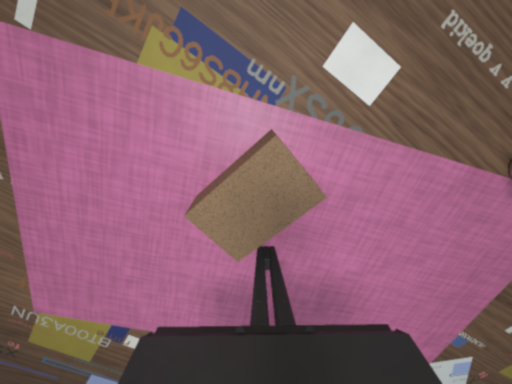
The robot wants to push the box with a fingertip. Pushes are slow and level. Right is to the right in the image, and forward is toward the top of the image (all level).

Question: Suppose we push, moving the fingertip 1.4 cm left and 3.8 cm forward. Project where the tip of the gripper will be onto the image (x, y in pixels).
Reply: [248, 211]

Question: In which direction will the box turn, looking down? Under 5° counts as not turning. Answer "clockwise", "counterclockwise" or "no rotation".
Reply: clockwise
